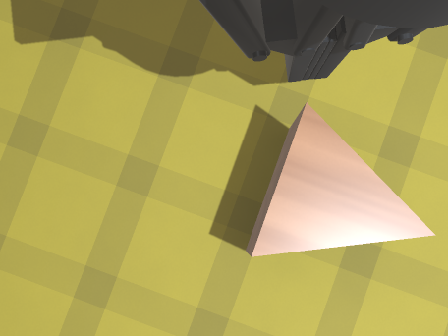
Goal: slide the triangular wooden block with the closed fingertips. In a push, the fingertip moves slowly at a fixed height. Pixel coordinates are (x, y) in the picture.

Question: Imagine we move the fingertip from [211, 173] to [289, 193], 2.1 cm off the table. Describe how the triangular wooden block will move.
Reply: It slides along with almost no turn.
